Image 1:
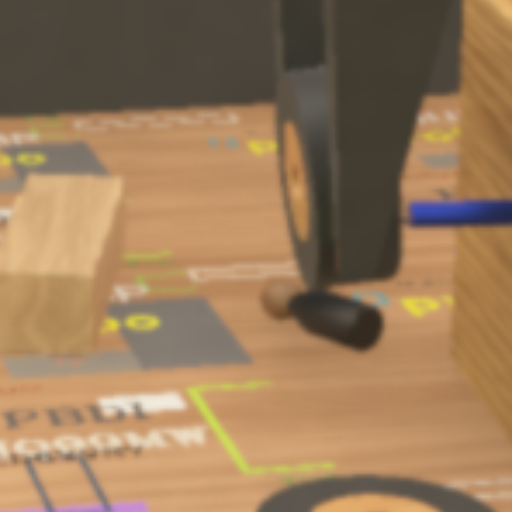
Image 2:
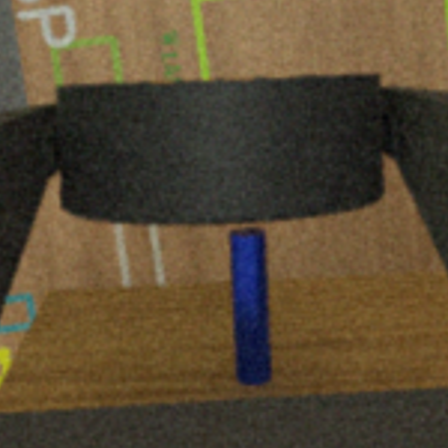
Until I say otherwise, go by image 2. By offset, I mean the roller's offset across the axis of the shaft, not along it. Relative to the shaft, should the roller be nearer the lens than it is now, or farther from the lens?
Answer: Farther
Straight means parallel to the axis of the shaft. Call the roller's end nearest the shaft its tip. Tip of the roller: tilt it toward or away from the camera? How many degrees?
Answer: Away, 5.7°
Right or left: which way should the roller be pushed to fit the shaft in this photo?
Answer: It should be pushed to the right.
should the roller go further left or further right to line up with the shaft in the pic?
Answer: further right
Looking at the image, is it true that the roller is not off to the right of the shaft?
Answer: Yes
